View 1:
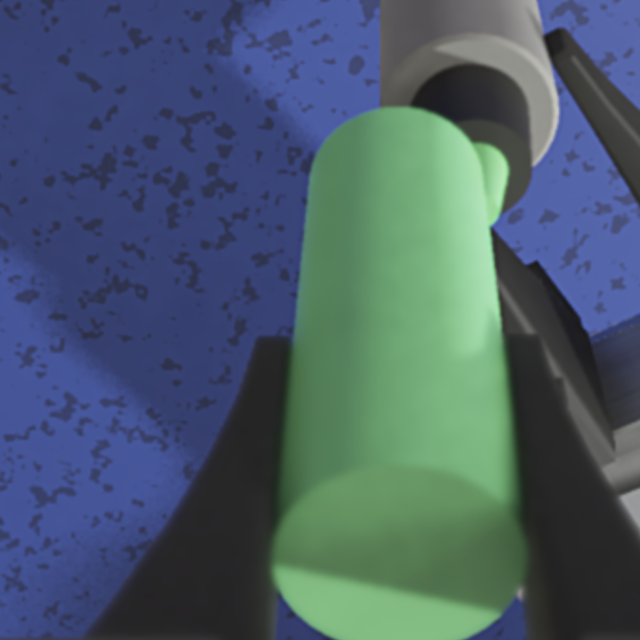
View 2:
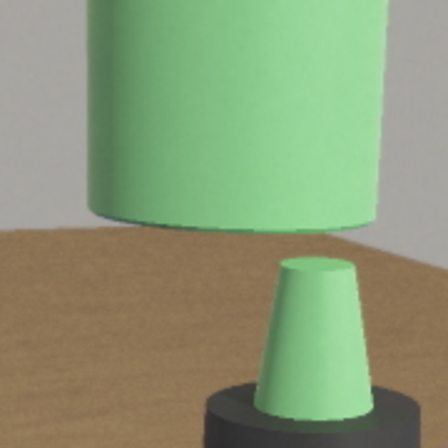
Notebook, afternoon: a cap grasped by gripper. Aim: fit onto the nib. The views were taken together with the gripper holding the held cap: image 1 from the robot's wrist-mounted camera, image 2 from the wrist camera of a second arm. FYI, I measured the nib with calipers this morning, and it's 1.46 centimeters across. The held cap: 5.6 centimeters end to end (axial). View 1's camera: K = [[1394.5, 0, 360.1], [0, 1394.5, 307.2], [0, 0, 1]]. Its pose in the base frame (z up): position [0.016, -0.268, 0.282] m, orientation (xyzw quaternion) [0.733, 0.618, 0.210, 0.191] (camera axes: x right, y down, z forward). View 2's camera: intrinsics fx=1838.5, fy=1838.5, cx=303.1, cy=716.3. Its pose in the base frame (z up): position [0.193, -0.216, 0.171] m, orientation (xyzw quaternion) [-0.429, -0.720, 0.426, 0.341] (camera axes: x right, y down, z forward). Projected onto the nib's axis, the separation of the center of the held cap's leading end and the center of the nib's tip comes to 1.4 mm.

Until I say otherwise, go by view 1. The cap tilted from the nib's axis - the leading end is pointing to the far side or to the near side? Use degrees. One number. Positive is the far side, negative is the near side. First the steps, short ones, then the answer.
If it were straight, the cap would be seen about 31° from end-on
It's seen about 28° from end-on
Its tail end leans 31 - 28 = 3° to the near side, so its leading end points to the far side
Final answer: +3
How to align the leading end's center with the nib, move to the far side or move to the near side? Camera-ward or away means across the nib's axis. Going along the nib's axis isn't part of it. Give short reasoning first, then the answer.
View 1: leading end at (396, 184), nib at (478, 211)
View 2: leading end at (231, 215), nib at (317, 264)
Let g be the gap along the axis, d the offset away from view 1's camera, and s the offset to the right in view 1
s ≈ -8.5 mm
In view 1 it looks -3.7 mm out along the axis: 0.53 g + 0.85 d + 0.05 s = -3.7
In view 2 it looks 2.8 mm out along the axis: 0.98 g - 0.16 d - 0.08 s = 2.8
Solving: g = 1.4 mm, d = -4.7 mm
Final answer: Far side
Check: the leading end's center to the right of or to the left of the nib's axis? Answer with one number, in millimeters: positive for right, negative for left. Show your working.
Leading end at (396, 184), nib at (478, 211)
Gap along the axis ≈ 1.4 mm
Pushed straight on, it lands at (396, 177)
Its miss has a component of 80.3 px left
Scale that way ≈ 9.4 px/mm
Offset = 80.3 / 9.4 = 8.5 mm
Final answer: -8.5
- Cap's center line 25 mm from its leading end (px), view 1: (397, 317)
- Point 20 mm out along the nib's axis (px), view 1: (489, 321)
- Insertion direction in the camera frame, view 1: [0.01, -0.58, 0.81]
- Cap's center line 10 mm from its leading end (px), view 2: (236, 45)
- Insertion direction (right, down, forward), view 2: [-0.03, 0.91, 0.40]
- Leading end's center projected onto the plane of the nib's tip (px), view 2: (231, 238)
